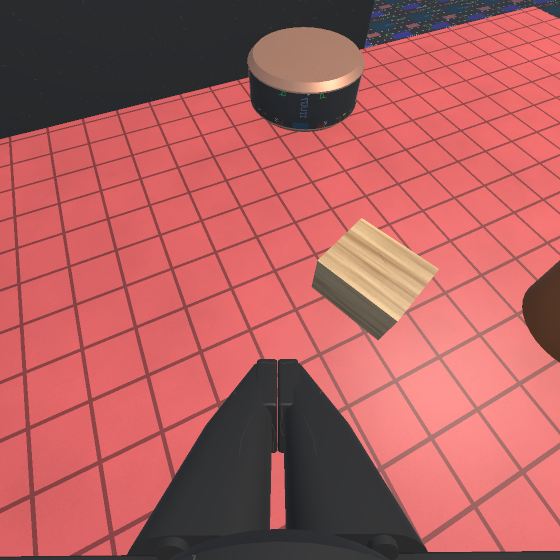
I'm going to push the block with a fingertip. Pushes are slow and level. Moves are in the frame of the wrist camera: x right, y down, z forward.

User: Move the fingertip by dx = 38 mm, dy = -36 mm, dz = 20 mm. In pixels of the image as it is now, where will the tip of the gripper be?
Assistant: (357, 289)

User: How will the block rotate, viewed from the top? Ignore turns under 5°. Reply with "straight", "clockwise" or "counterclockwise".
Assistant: straight
